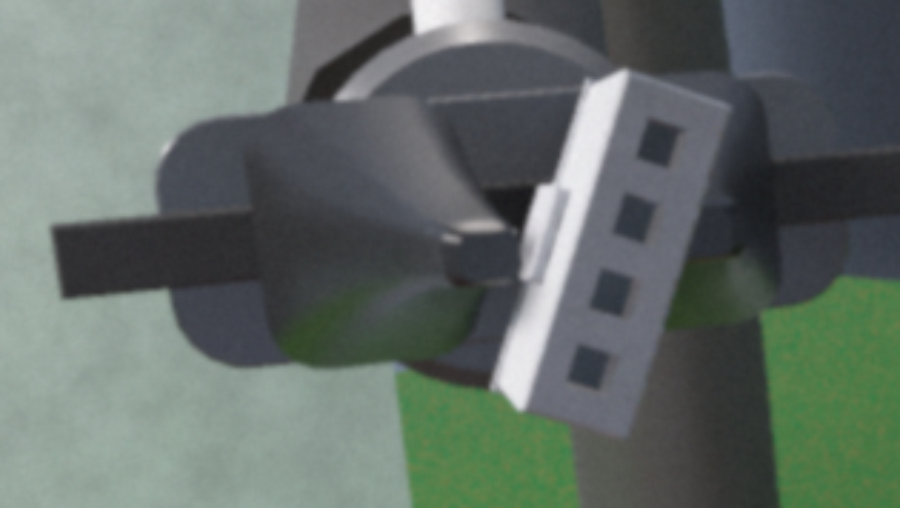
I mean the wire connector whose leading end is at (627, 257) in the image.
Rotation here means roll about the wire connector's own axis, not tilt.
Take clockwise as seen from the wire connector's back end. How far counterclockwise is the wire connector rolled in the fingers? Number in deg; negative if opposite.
24

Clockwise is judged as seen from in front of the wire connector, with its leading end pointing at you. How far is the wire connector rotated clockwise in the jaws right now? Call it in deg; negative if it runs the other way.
24

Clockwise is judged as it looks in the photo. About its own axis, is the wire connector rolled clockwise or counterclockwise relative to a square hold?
Clockwise
